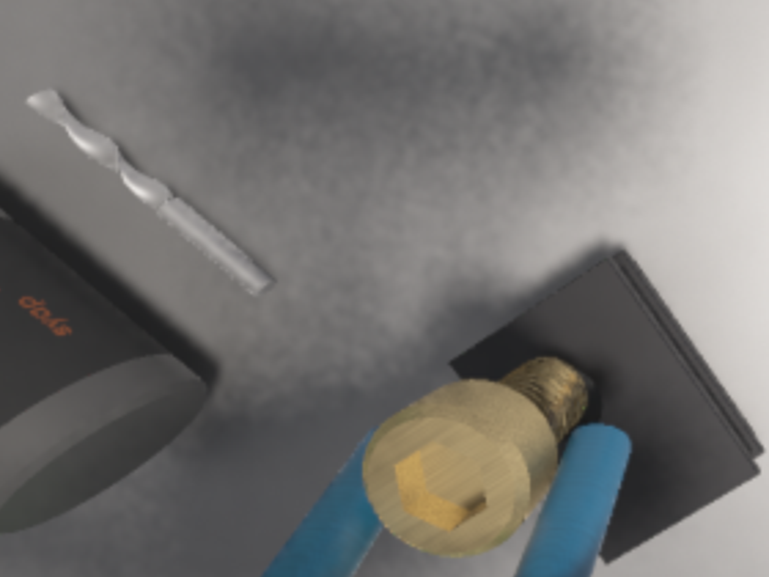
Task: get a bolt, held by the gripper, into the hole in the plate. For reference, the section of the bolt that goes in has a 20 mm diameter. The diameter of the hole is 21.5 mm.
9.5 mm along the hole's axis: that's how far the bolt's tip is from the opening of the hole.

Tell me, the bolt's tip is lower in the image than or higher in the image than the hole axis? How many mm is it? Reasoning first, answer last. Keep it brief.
Leading end at [550, 393], hole at [562, 404]
Gap along the axis ≈ 9.5 mm
Pushed straight in, it lands at [563, 382]
Its miss has a component of 22.1 px up in the image
Scale that way ≈ 3.55 px/mm
Offset = 22.1 / 3.55 = 6.2 mm
Final answer: Higher, 6.2 mm
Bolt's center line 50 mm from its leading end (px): [454, 475]
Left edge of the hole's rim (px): [523, 404]
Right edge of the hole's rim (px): [602, 404]
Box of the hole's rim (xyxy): [522, 366, 602, 441]
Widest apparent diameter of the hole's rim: 81 px
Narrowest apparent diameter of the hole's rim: 73 px
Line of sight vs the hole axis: 27 degrees
